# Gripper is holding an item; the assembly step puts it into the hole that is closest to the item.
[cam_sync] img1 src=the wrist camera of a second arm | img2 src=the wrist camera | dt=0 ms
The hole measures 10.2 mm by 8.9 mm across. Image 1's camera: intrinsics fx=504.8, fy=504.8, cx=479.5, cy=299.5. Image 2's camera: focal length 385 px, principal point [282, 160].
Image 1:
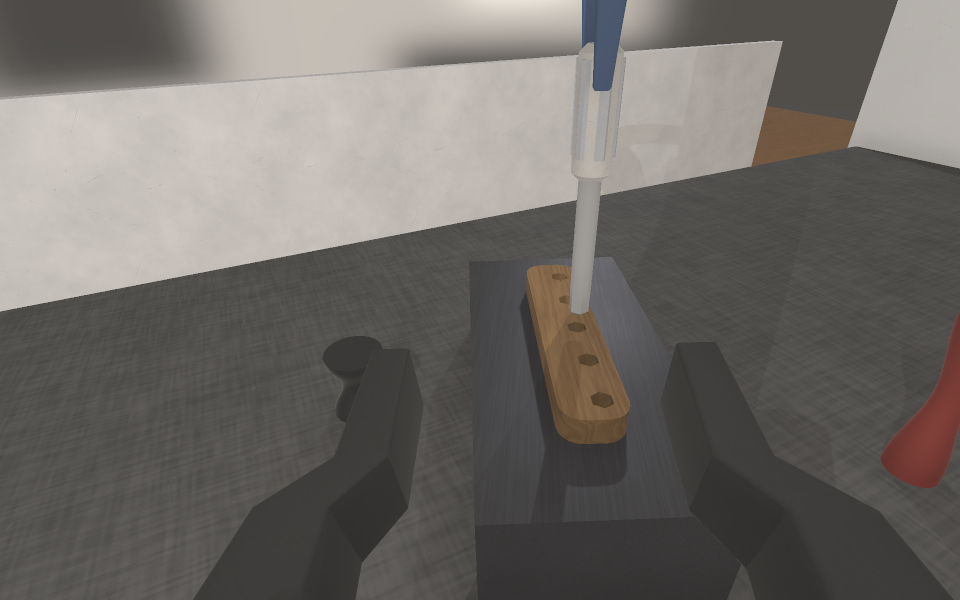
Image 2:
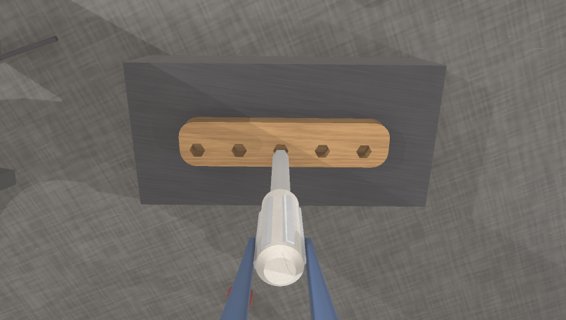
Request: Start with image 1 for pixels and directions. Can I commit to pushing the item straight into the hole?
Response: Yes. It's lined up and straight, so slide it straight in.

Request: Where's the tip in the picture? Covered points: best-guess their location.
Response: [578, 310]

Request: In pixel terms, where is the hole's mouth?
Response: [576, 327]

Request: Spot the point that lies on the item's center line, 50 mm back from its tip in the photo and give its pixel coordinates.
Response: [586, 215]

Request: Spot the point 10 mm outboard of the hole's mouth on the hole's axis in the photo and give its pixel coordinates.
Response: [578, 310]

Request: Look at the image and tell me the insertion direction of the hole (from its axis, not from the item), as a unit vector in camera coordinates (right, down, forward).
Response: [0.02, 0.86, 0.51]

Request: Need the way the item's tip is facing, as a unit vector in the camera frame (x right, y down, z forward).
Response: [0.02, 0.86, 0.51]

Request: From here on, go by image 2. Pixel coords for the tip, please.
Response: [280, 156]

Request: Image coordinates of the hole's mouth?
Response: [280, 150]

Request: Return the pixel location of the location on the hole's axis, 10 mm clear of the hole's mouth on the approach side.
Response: [280, 155]

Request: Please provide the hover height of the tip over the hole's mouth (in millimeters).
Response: 10.2 mm

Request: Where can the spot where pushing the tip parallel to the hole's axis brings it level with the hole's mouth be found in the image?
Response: [280, 151]

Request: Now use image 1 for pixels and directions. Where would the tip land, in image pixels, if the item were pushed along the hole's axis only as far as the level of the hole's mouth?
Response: [577, 327]
